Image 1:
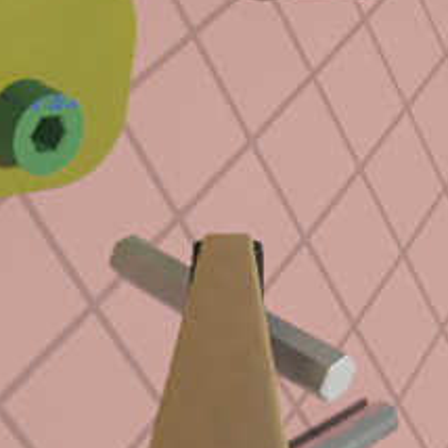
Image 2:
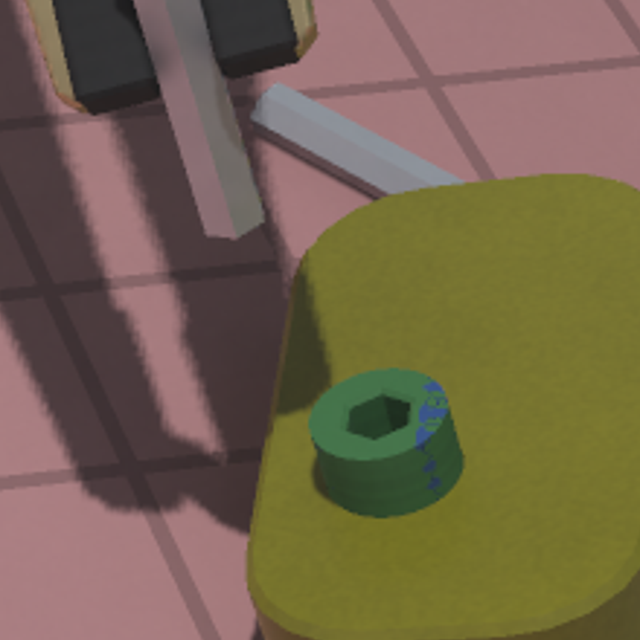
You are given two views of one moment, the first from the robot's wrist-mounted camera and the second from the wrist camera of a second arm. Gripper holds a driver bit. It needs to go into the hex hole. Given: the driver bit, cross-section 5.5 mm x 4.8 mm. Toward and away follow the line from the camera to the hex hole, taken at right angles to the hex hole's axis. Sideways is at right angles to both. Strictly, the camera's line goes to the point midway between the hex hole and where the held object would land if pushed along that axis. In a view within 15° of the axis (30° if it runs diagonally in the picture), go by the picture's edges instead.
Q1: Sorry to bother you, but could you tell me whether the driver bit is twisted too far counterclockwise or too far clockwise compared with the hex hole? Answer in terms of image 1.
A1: Counterclockwise
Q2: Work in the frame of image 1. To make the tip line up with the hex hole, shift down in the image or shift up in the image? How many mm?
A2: 8.0 mm up
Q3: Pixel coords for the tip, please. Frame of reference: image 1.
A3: [124, 253]
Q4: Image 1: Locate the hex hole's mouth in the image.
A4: [49, 135]
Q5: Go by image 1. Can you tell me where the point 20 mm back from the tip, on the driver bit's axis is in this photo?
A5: [247, 328]
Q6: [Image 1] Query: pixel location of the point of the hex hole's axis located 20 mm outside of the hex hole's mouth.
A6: [150, 191]
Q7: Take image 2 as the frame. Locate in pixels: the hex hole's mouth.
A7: [377, 413]
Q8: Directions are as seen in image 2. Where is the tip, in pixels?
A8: [234, 221]
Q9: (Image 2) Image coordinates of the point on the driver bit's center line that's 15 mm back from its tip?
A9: [191, 78]
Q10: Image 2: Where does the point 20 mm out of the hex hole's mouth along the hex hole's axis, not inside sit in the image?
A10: [324, 232]
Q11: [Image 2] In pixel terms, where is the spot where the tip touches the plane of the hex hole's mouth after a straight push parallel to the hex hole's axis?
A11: [289, 399]
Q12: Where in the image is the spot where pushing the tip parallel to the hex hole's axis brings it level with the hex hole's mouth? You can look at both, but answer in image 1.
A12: [27, 192]
